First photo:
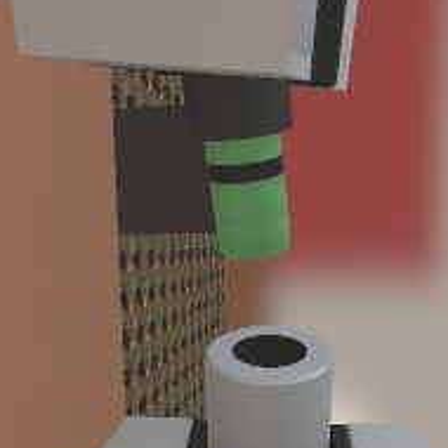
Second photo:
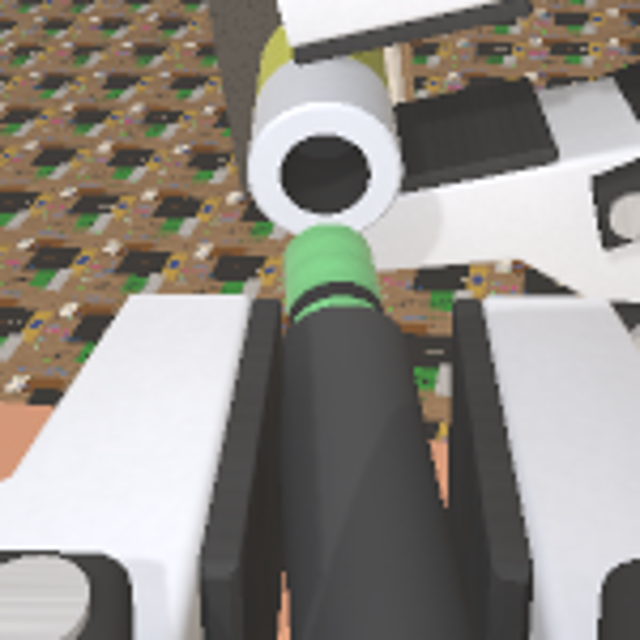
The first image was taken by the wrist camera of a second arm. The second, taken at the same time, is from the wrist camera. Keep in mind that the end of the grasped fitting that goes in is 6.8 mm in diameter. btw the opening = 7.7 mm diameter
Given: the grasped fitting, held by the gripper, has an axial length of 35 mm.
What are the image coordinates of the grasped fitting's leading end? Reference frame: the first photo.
(255, 247)

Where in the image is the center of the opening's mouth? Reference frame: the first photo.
(269, 350)

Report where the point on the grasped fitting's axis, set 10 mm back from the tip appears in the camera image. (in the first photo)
(242, 140)

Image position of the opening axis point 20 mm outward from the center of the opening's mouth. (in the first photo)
(271, 147)

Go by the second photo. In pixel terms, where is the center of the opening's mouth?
(325, 175)

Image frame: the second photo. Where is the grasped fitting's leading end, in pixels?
(327, 258)

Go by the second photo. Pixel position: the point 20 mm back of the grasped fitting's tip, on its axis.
(356, 467)

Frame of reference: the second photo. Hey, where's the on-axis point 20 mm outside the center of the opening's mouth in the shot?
(327, 314)

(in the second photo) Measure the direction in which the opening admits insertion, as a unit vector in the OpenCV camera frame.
[-0.02, -0.38, 0.92]

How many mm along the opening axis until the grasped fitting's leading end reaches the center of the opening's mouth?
11 mm

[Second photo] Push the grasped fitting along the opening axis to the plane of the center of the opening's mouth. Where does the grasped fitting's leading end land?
(325, 190)

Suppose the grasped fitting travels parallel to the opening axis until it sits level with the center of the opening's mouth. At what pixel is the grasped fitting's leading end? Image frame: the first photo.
(255, 348)

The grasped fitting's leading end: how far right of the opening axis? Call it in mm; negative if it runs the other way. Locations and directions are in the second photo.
0

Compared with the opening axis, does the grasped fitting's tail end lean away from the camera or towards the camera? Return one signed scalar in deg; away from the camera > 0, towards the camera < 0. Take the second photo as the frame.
6

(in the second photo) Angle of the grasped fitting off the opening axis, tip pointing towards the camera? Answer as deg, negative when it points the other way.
6

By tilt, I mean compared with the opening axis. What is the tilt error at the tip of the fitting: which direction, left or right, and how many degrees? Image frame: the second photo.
Left, 4°

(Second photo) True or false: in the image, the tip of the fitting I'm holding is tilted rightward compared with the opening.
False

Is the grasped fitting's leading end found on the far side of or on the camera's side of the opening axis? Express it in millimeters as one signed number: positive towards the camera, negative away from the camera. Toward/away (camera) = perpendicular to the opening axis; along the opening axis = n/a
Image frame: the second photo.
-1

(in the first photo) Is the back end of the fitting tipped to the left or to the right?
left

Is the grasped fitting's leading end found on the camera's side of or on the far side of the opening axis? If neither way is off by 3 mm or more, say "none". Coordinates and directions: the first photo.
none
